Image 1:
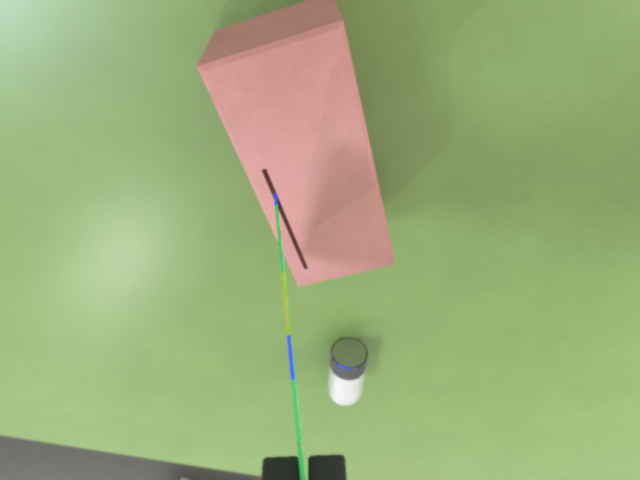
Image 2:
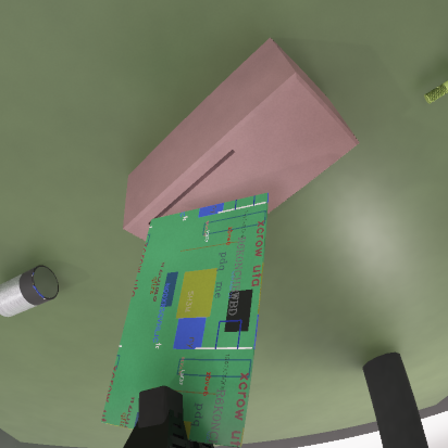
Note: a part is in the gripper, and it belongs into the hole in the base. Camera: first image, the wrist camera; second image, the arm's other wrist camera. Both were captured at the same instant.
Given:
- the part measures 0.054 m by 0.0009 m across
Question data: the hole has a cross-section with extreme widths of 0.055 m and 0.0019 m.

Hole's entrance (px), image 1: [287, 224]
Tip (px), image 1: [280, 238]
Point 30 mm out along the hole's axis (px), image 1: [287, 276]
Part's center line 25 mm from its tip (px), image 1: [286, 300]
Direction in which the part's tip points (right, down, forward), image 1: [-0.13, -0.85, 0.51]
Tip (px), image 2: [205, 207]
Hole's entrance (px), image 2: [188, 190]
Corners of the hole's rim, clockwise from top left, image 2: [148, 223], [231, 150], [234, 152], [151, 224]
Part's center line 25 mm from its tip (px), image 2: [194, 264]
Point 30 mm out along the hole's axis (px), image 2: [192, 241]
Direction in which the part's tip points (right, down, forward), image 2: [0.17, -0.81, 0.56]
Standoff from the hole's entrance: 18 mm
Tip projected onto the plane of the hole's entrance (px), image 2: [201, 178]
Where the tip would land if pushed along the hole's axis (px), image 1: [280, 208]
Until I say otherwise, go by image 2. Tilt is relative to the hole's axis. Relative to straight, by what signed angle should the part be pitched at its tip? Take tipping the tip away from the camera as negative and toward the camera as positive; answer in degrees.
-12°
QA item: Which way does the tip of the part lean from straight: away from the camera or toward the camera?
The tip leans 12° toward the camera.
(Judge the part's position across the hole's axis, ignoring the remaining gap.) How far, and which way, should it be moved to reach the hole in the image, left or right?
6 mm left
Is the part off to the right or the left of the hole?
It's off to the right.
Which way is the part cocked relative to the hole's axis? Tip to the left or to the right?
Right
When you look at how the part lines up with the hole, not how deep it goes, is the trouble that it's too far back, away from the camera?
No
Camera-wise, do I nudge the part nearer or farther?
farther
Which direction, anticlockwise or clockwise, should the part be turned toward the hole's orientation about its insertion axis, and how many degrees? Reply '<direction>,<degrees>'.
anticlockwise,15
